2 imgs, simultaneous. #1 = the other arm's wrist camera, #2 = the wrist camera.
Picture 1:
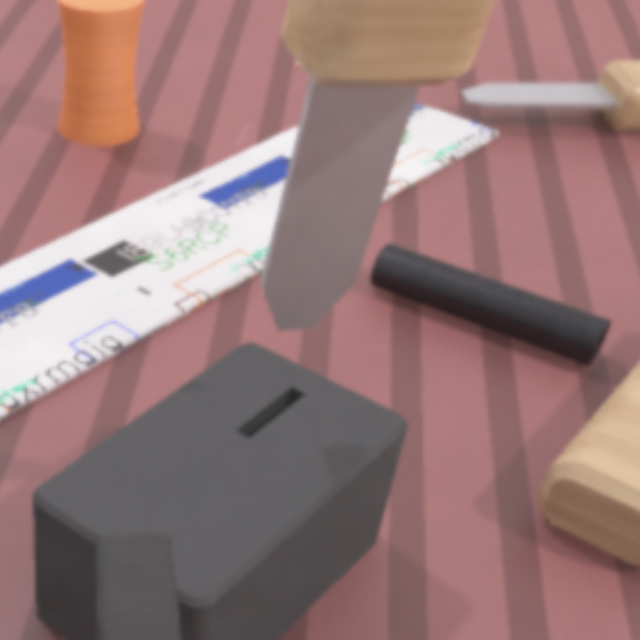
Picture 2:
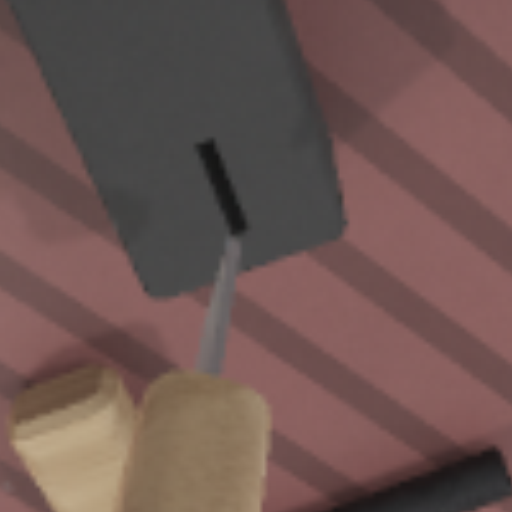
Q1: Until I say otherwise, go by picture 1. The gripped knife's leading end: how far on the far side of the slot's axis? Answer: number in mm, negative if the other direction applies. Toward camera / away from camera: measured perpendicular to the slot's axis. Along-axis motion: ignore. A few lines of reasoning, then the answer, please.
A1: Picture 1: tip at [294, 328], slot at [271, 412]
Picture 2: tip at [227, 254], slot at [223, 188]
Let g be the gap along the axis, d the offset away from picture 1's camera, and s the offset to the right in picture 1
s ≈ 1.3 mm
In picture 1 it looks 12.0 mm out along the axis: 0.79 g + 0.62 d = 12.0
In picture 2 it looks 0.0 mm across the axis (right is positive): 0.73 d - 0.68 s = 0.0
Solving: g = 14.2 mm, d = 1.2 mm
Answer: 1.2
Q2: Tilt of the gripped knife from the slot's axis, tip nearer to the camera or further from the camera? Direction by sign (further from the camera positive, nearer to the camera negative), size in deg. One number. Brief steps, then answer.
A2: Tip at [294, 328]
30 mm back along its center line: [350, 135]
If it were straight, that would be at [328, 123]
The difference has a component of 8.4 px nearer to the camera
At about 3.51 px/mm, that's 8.4 / 3.51 = 2.4 mm
Its back end leans asin(2.4 / 30) = 5° that way, so its tip points further from the camera
Answer: 5
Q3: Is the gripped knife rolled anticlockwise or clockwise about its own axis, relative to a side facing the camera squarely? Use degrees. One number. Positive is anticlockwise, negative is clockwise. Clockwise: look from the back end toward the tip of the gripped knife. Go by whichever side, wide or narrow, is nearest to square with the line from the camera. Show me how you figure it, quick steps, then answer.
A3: Across its tip, its midline runs from [277, 329] to [310, 327]
Square to the camera, that would run from [276, 323] to [311, 332]
So it's rolled about 28° anticlockwise
Answer: 28
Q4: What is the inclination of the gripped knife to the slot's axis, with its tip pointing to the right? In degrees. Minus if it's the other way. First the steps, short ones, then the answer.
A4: Tip at [294, 328]
30 mm back along its center line: [350, 135]
If it were straight, that would be at [328, 123]
The difference has a component of 23.2 px to the right
At about 8.44 px/mm, that's 23.2 / 8.44 = 2.7 mm
Its back end leans asin(2.7 / 30) = 5° that way, so its tip points to the left
Answer: -5
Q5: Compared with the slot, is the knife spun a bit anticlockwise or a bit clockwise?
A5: clockwise
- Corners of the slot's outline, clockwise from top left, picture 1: [234, 430], [291, 386], [306, 394], [249, 438]
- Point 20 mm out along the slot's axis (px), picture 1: [289, 297]
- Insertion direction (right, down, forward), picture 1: [-0.01, 0.75, 0.66]
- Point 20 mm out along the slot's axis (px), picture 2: [227, 264]
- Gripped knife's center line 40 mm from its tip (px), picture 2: [195, 445]
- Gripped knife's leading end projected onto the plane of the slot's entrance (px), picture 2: [223, 200]
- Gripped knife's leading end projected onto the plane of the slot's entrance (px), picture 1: [280, 408]
